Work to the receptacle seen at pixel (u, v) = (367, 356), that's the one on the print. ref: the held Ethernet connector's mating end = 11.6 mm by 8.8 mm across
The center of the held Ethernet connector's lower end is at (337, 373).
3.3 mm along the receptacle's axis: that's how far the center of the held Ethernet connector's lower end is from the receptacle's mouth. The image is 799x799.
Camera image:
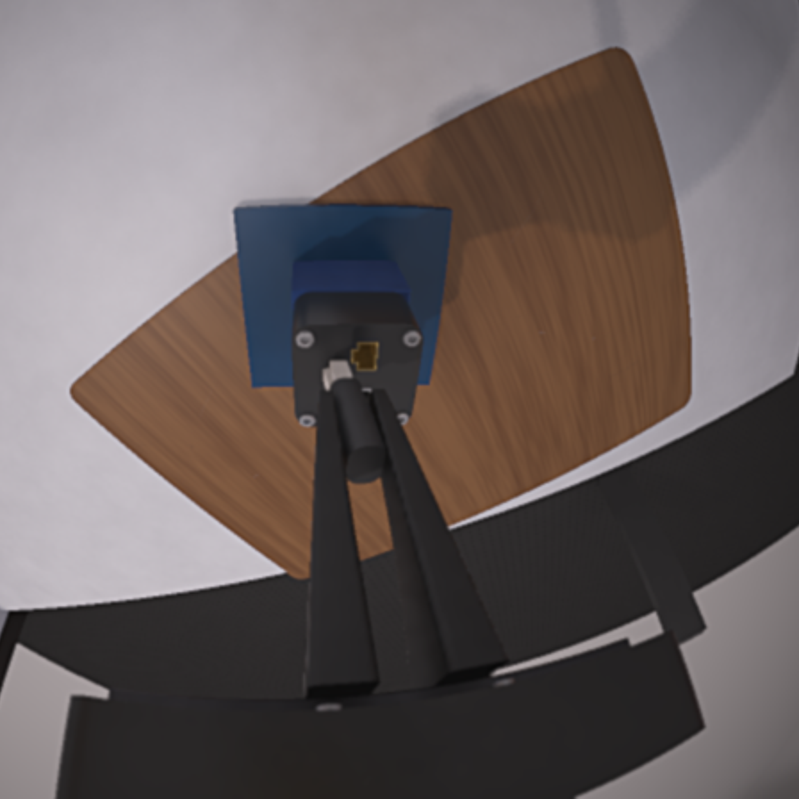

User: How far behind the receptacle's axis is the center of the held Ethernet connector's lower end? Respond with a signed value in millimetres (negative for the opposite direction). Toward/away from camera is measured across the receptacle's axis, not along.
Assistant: 3.6
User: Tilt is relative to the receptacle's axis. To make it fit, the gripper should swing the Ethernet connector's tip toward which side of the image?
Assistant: Right
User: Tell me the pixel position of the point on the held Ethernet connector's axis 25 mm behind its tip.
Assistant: (349, 411)
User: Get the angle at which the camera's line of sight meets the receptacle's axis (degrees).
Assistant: 33.0
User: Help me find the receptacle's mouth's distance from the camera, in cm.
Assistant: 17.8 cm
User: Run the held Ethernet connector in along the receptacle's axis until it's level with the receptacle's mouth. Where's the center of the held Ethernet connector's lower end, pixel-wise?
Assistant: (336, 368)
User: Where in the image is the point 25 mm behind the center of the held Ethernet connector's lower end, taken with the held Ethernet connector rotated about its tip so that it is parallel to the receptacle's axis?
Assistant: (341, 412)
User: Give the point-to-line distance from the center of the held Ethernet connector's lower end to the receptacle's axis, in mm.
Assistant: 13.4
